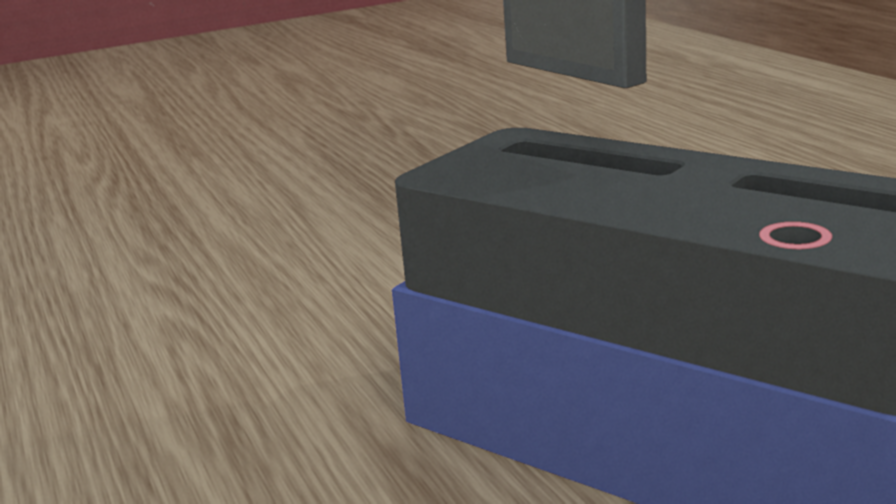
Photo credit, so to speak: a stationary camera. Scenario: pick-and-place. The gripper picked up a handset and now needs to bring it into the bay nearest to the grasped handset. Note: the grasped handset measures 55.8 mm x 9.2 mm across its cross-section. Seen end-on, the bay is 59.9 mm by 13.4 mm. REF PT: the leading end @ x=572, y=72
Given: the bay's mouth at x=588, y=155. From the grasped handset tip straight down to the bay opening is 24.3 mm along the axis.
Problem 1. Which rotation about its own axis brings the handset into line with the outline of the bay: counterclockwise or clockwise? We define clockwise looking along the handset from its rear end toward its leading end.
Counterclockwise
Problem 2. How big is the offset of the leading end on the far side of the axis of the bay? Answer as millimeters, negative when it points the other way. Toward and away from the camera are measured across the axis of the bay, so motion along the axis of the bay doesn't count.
9
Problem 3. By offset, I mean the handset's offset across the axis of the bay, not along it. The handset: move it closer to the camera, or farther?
Closer
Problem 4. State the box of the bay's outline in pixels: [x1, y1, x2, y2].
[496, 138, 686, 175]
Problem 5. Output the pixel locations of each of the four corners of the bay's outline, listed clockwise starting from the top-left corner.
x=496, y=149, x=520, y=138, x=686, y=162, x=665, y=175
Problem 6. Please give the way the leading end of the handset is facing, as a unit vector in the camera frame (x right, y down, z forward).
[0.08, 0.92, 0.38]
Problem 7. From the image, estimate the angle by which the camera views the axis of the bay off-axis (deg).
72 degrees
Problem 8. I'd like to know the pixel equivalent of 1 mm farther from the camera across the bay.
1.0
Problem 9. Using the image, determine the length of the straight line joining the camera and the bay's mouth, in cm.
34.8 cm
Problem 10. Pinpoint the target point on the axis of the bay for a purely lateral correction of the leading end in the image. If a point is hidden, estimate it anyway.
x=585, y=78
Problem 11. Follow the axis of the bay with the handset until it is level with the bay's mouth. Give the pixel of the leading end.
x=575, y=147
